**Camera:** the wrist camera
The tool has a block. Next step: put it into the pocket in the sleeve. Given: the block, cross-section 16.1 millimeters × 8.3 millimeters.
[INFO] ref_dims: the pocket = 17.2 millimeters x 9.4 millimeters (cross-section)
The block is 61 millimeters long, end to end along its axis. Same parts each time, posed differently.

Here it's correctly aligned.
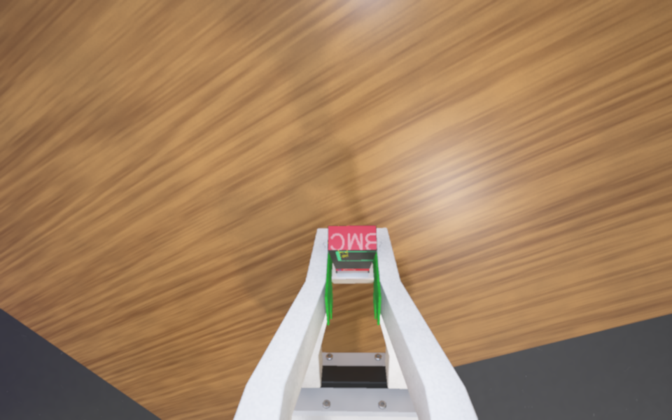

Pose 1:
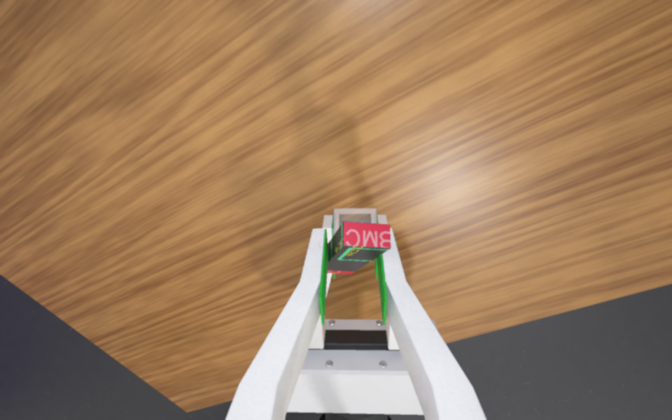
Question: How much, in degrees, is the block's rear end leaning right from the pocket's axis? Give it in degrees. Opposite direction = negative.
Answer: 13
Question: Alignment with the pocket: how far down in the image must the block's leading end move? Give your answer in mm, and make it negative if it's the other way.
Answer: -23.8
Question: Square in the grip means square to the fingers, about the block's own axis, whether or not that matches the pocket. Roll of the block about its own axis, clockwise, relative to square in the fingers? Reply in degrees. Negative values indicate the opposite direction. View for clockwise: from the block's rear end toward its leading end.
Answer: 1
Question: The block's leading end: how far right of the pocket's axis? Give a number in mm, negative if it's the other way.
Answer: -10.2
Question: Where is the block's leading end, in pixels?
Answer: (335, 265)
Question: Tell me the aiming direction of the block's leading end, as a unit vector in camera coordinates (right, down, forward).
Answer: [-0.18, 0.31, 0.93]
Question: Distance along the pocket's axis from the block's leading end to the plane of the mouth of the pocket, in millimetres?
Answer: Hard to tell from nearly end-on: probably 0 to 12 mm. A look from the side would settle it.

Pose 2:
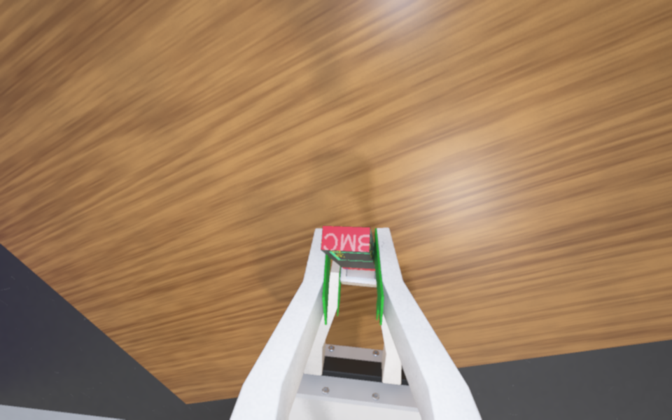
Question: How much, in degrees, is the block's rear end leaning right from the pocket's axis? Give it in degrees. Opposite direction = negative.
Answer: -6
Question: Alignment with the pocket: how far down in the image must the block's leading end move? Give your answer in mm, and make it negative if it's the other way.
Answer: 1.2
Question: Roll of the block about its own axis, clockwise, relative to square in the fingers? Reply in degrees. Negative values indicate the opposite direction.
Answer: 4
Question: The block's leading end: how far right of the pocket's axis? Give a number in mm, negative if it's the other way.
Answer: -1.1
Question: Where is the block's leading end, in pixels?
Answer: (360, 261)
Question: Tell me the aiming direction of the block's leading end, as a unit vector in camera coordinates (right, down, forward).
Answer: [0.15, 0.27, 0.95]
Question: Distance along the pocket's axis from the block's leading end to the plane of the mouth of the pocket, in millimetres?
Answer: Hard to tell from nearly end-on: probably 11 to 32 mm. A look from the side would settle it.

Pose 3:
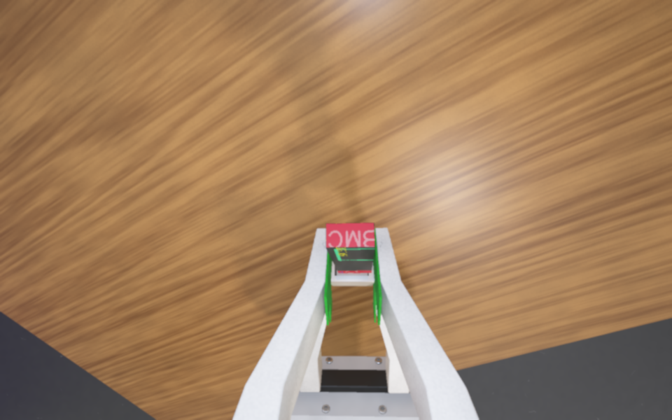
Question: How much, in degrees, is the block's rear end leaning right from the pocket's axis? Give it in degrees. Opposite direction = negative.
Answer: -1
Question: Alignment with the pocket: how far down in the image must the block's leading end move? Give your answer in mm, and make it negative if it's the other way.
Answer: 0.3
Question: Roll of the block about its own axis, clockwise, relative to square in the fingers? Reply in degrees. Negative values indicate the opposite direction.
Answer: 0
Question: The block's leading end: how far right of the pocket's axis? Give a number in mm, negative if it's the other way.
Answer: 1.7
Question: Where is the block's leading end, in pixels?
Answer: (354, 264)
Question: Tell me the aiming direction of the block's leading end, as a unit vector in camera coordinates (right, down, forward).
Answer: [0.08, 0.31, 0.95]
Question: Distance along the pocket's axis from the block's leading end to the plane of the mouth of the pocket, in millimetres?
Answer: Hard to tell from nearly end-on: probably 0 to 7 mm. A look from the side would settle it.

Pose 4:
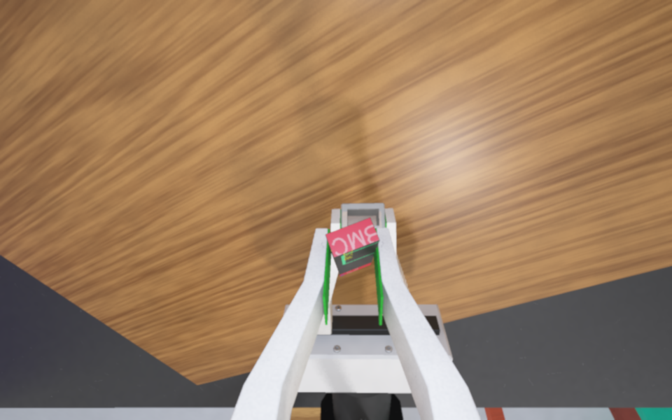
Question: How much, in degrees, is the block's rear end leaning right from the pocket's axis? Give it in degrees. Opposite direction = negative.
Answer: 0
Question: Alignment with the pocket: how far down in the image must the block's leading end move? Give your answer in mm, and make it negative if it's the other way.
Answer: -24.8
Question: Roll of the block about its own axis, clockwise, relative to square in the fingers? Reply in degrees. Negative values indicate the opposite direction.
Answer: -21
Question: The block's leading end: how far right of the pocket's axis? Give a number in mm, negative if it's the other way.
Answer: -6.1
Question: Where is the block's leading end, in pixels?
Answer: (352, 262)
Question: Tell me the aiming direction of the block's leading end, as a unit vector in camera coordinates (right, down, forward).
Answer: [0.04, 0.29, 0.96]
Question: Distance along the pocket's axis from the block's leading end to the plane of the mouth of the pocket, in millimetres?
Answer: Hard to tell from nearly end-on: probably 0 to 15 mm. A look from the side would settle it.

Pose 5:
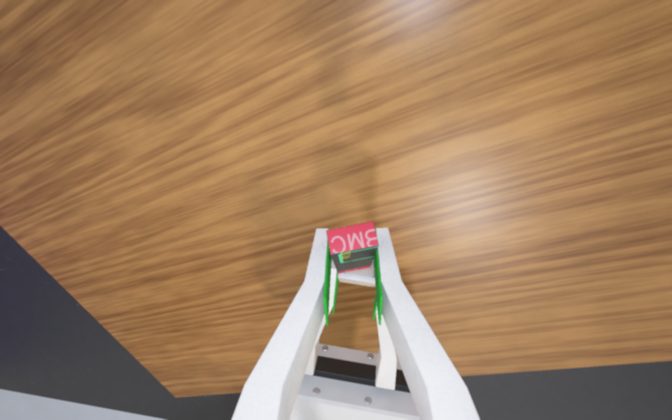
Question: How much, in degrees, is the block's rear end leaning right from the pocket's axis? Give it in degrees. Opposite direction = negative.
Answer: 0
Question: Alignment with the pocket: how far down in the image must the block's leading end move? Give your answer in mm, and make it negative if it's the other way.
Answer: 0.1
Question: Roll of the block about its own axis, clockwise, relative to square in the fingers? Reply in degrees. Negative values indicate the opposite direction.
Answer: -11
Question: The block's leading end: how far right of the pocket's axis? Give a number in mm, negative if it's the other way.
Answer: -4.3
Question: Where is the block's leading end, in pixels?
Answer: (352, 262)
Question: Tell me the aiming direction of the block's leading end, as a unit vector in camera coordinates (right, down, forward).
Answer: [0.05, 0.28, 0.96]
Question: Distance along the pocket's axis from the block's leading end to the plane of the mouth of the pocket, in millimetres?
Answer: Hard to tell from nearly end-on: probably 3 to 24 mm. A look from the side would settle it.
